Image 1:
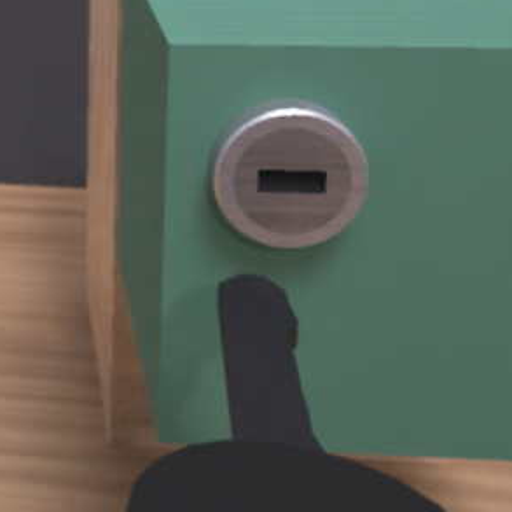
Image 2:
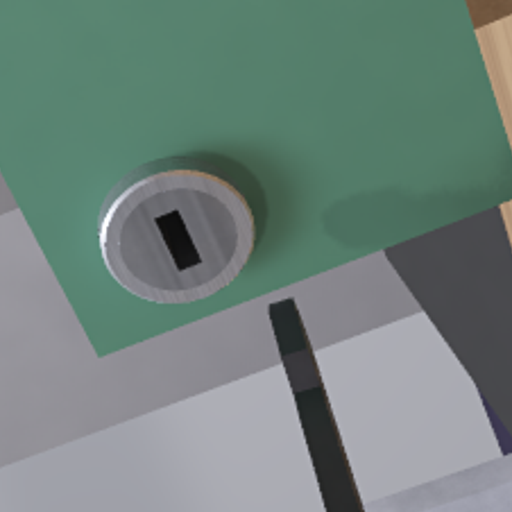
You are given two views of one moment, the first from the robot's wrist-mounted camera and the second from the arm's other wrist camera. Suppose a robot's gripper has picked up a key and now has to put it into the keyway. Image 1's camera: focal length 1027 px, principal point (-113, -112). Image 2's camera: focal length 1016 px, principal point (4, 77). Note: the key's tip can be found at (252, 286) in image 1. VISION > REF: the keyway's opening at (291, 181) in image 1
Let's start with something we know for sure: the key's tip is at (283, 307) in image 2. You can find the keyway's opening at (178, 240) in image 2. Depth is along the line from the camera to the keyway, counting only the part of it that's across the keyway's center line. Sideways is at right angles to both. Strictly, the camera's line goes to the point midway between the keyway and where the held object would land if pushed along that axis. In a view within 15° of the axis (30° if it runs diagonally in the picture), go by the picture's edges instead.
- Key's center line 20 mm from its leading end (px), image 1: (270, 387)
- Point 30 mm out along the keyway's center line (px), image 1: (385, 335)
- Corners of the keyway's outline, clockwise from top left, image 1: (258, 169), (326, 170), (325, 194), (257, 192)
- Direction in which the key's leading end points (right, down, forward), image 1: [0.26, -0.10, 0.96]
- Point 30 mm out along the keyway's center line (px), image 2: (233, 418)
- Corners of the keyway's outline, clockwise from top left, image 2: (153, 218), (177, 208), (202, 262), (178, 271)
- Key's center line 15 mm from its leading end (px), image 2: (318, 422)
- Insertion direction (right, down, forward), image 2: [0.00, -0.38, 0.93]
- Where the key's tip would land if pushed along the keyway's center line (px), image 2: (261, 259)
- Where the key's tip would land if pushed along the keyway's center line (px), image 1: (232, 241)
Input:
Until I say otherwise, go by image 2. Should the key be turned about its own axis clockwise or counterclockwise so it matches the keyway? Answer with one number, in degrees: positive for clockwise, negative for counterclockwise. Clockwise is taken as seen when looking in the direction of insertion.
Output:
-1
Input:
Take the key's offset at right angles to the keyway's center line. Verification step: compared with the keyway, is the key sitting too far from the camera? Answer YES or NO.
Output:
YES
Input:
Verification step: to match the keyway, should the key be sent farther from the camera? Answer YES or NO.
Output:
NO
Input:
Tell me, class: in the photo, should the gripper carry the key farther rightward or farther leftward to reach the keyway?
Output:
It should carry it farther leftward.
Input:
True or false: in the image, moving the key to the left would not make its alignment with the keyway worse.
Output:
True
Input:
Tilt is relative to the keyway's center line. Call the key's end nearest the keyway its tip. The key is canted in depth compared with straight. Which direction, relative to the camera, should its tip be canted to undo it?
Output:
Away from the camera
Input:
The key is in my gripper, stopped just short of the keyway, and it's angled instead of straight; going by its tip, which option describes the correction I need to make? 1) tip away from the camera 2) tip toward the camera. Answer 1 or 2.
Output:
1
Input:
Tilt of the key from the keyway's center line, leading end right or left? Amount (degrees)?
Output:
5° right
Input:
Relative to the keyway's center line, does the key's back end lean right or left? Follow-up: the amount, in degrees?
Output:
5° left
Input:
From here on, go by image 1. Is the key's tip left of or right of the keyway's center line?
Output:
Left
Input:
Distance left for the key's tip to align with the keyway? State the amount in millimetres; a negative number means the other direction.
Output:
-9.4
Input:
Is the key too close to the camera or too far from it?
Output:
Too far
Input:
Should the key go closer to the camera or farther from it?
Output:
Closer
